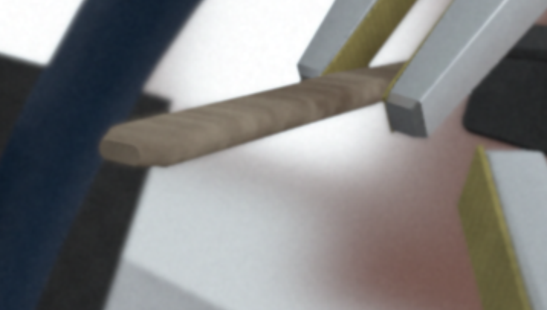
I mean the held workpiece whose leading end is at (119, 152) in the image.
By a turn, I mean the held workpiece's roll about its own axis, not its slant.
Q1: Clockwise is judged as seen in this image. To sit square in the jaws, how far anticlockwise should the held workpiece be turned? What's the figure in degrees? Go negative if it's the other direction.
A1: -8.7
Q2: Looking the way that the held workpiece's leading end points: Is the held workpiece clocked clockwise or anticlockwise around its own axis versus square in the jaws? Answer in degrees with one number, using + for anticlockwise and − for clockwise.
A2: -8.7
